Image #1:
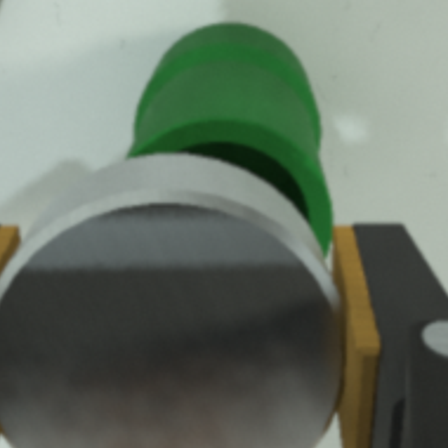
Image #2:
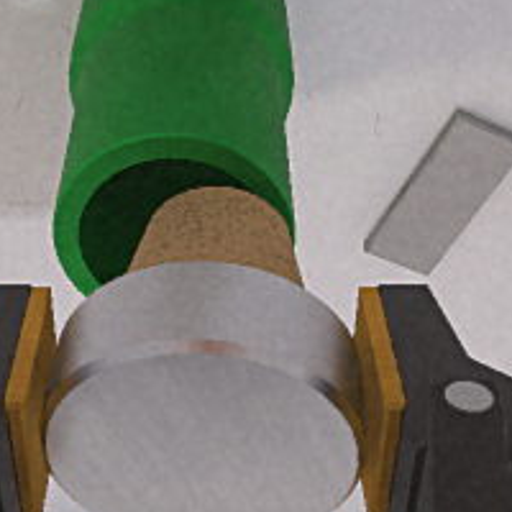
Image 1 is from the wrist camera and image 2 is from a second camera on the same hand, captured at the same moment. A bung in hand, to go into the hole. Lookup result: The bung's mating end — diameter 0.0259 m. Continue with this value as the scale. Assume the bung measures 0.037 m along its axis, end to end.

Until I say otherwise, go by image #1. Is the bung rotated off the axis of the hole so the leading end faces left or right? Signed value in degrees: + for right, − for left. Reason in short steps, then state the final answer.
Leading end at (178, 228)
30 mm back along its center line: (169, 333)
If it were straight, that would be at (154, 348)
The difference has a component of 13.2 px right
At about 9.47 px/mm, that's 13.2 / 9.47 = 1.4 mm
Its rear end leans asin(1.4 / 30) = 3° that way, so its leading end points left
Answer: -3

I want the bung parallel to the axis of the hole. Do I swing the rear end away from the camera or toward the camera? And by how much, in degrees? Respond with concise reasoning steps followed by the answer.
Leading end at (178, 228)
30 mm back along its center line: (169, 333)
If it were straight, that would be at (154, 348)
The difference has a component of 15.6 px toward the camera
At about 8.17 px/mm, that's 15.6 / 8.17 = 1.9 mm
Its rear end leans asin(1.9 / 30) = 4° that way, so its leading end points away from the camera
Answer: 4° away

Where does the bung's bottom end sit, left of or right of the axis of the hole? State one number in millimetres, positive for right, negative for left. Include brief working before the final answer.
Leading end at (178, 228), hole at (220, 226)
Gap along the axis ≈ 0.9 mm
Pushed straight in, it lands at (179, 226)
Its miss has a component of 40.8 px left
Scale that way ≈ 6.89 px/mm
Offset = 40.8 / 6.89 = 5.9 mm
Answer: -5.9
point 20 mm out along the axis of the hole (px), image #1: (214, 296)
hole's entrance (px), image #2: (174, 241)
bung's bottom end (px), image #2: (218, 245)
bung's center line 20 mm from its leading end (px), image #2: (209, 351)
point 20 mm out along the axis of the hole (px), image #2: (169, 339)
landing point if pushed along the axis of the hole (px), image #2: (218, 241)
